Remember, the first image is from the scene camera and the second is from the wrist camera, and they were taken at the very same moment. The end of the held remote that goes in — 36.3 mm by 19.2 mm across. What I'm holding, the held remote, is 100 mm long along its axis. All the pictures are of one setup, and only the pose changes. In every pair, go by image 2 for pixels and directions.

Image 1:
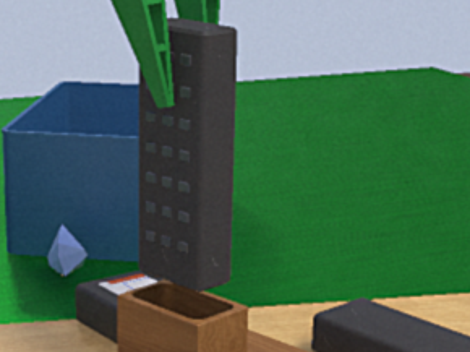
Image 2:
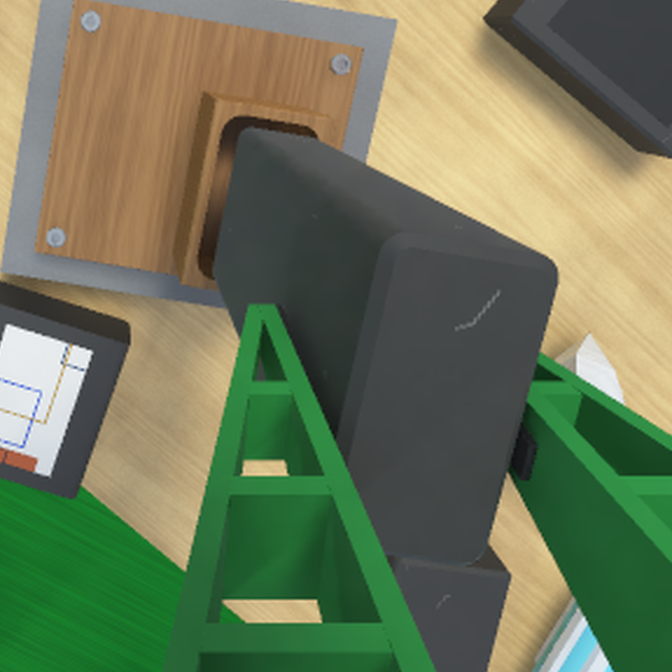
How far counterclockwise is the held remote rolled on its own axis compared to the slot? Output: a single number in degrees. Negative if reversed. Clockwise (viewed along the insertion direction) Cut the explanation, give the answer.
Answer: 0
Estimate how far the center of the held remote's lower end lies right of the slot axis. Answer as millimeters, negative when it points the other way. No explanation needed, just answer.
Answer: 0
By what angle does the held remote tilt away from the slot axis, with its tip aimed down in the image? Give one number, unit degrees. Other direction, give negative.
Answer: 0
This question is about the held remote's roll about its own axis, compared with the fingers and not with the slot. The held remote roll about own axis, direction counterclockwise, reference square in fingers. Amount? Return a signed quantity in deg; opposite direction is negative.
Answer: -10
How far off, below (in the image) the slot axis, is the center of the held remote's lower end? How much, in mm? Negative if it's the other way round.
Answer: -1
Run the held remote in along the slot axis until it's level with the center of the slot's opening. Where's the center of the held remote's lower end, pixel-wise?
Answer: [257, 200]

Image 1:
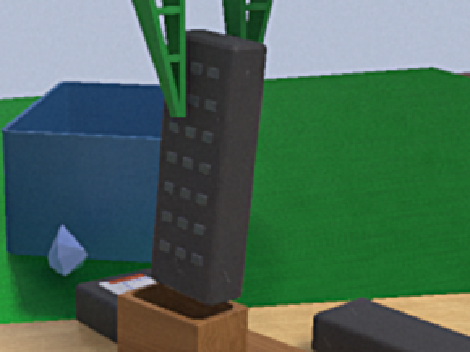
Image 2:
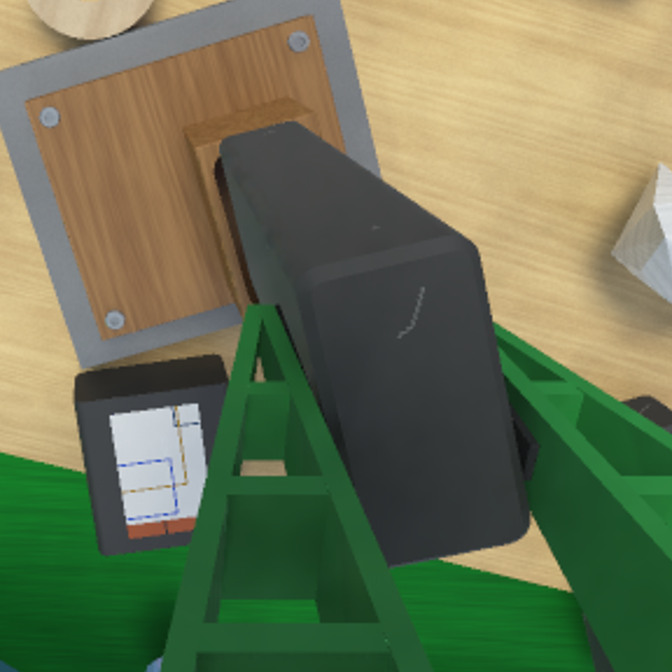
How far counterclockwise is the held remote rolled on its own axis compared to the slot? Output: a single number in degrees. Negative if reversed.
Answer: -2
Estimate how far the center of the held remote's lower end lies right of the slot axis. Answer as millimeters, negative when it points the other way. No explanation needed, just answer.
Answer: -3
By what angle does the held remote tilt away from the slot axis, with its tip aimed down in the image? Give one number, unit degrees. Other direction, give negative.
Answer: 2
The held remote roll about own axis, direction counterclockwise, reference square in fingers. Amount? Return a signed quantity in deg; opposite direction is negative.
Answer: 15
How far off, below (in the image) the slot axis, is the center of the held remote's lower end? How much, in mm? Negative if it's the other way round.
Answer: -6
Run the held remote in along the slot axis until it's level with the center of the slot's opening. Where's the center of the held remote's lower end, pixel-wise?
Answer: [270, 197]

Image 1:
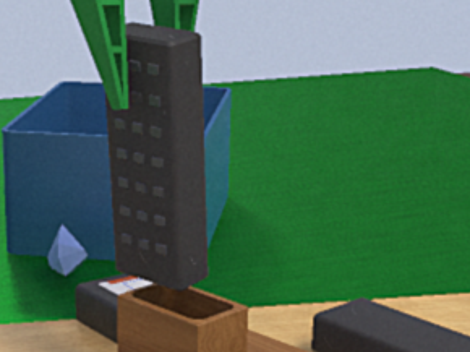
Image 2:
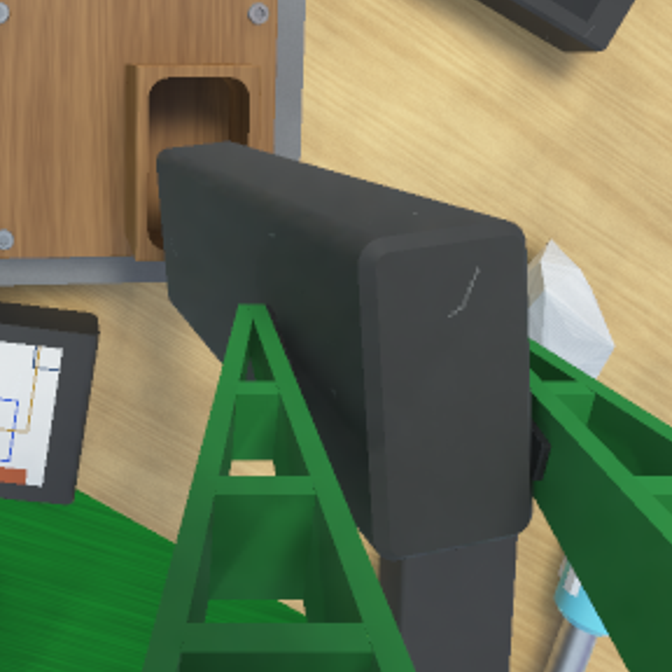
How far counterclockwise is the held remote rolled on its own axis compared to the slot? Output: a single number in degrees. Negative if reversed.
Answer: 5
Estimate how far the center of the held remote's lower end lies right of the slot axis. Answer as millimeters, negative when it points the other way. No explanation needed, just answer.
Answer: 0
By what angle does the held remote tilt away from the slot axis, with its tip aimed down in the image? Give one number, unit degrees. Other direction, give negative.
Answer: 1
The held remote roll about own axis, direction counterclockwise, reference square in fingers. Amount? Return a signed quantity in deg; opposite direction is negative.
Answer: 6
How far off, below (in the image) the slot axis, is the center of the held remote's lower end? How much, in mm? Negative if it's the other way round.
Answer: 12
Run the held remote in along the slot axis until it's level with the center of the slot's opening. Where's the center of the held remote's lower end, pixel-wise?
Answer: [196, 216]
